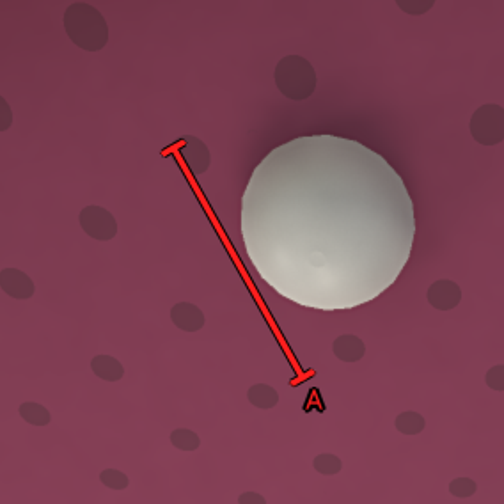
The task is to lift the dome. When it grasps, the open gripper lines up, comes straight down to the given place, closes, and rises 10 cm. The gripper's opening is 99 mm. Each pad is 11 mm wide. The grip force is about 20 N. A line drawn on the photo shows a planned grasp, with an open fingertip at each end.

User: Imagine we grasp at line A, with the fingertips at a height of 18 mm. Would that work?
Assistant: No.
